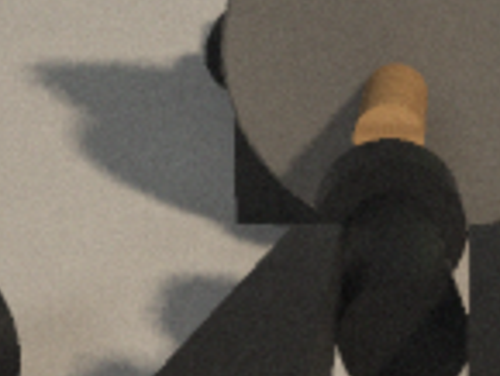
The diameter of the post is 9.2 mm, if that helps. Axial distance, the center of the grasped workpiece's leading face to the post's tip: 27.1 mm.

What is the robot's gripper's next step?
Swing the grasped workpiece's rear end 4° left and 4° farther from the camera, pivoting on its leading end. Shift the grasped workpiece 1 mm left and 1 mm farther from the camera. Then push it straight on.
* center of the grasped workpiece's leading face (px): (388, 207)
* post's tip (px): (389, 138)
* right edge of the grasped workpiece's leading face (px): (459, 215)
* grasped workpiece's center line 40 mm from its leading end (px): (405, 340)
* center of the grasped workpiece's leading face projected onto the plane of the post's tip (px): (398, 132)
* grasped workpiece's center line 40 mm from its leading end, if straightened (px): (366, 365)
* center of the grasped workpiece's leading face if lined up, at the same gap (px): (377, 213)
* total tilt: 6°
